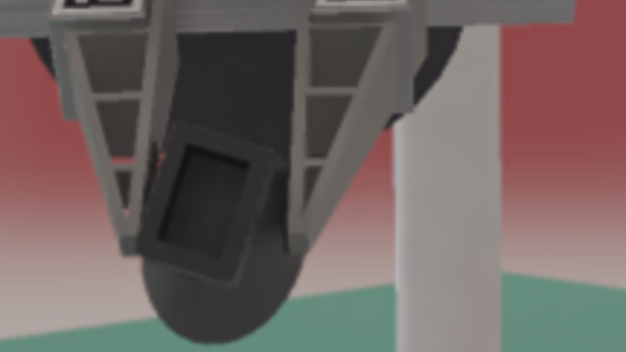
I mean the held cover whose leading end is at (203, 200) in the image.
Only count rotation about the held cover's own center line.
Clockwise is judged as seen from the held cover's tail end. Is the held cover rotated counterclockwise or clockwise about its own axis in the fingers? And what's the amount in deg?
17.9° counterclockwise

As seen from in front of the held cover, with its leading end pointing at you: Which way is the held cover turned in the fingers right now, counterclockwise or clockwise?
Clockwise

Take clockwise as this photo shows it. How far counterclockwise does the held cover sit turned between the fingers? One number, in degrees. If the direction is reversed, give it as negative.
-17.9
